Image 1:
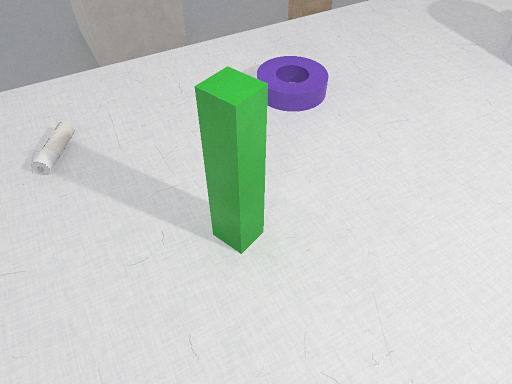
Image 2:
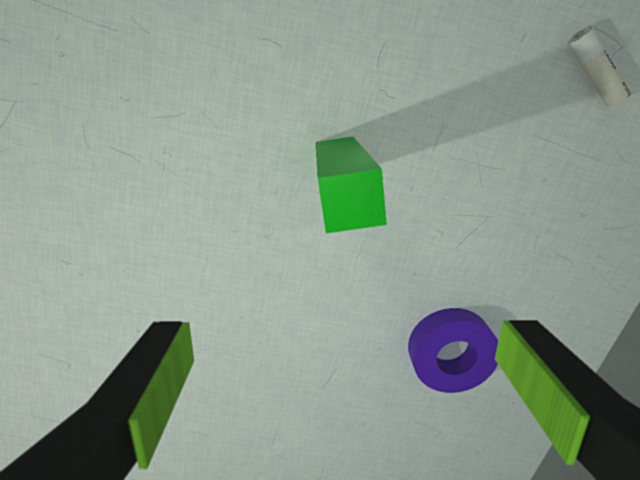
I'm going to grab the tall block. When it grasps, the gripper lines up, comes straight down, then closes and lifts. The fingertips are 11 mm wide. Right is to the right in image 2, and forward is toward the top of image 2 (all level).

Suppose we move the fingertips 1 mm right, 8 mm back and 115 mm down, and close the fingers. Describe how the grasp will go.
The fingers miss it, and close on air.
